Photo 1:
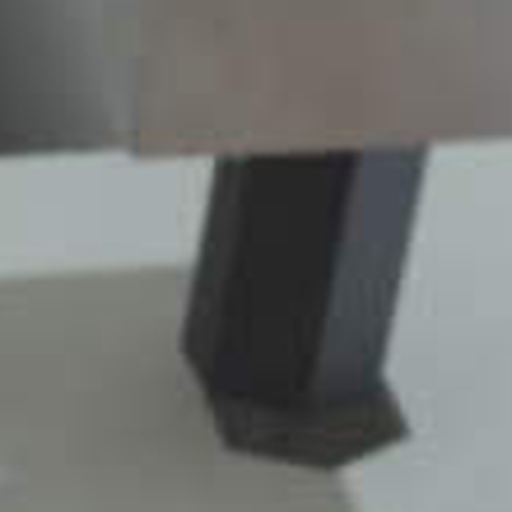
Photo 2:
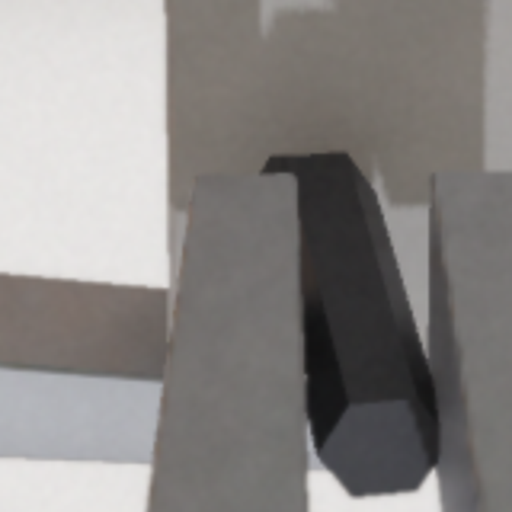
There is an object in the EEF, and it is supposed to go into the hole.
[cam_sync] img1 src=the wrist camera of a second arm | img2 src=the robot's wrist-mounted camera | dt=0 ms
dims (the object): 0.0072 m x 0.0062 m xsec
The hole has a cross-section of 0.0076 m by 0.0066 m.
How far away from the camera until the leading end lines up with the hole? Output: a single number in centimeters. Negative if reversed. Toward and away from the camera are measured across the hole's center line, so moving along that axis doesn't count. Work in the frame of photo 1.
-0.05
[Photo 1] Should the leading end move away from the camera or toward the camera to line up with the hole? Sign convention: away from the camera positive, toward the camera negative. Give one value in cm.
-0.05
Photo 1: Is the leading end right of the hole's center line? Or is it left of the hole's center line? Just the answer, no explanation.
Left
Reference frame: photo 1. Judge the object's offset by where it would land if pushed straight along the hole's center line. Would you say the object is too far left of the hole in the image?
Yes
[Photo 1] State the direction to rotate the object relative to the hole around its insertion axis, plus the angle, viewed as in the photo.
clockwise, 2.5°
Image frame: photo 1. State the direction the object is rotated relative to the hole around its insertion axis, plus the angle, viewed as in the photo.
counterclockwise, 2.5°
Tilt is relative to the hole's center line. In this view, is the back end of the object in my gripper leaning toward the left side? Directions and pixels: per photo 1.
No
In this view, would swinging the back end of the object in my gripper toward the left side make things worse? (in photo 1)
No
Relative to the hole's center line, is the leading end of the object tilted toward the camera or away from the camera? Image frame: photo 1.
Toward
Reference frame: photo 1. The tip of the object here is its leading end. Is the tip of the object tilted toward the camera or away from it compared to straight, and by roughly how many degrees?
Toward the camera, 8.3°
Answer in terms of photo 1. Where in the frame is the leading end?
(277, 375)
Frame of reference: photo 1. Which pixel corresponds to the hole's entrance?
(307, 414)
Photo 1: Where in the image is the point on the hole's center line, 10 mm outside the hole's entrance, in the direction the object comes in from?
(322, 160)
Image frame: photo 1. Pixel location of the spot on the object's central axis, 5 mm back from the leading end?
(303, 243)
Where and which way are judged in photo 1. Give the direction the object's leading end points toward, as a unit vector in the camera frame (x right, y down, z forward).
[-0.16, 0.89, 0.42]
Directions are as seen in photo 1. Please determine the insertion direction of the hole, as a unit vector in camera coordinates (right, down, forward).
[-0.03, 0.84, 0.54]
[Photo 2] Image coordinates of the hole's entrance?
(302, 205)
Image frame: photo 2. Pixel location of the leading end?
(316, 198)
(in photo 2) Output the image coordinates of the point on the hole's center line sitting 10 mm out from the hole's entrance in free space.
(308, 274)
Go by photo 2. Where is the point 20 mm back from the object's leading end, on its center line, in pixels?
(369, 395)
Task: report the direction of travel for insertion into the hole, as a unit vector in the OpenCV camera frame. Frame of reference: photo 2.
[0.00, -0.42, 0.91]
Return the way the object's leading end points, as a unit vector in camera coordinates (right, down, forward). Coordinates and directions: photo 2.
[-0.11, -0.55, 0.83]
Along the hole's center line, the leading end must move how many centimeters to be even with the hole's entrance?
0.12 cm
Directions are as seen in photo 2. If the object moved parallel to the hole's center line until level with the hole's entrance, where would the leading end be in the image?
(315, 191)
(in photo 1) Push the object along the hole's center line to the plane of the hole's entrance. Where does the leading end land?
(275, 404)
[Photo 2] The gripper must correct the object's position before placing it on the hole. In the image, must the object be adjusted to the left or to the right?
To the left
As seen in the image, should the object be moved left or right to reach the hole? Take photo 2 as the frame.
Left
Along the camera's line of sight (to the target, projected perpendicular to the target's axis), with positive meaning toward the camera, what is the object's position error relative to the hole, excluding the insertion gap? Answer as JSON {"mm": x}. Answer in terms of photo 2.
{"mm": 0.9}
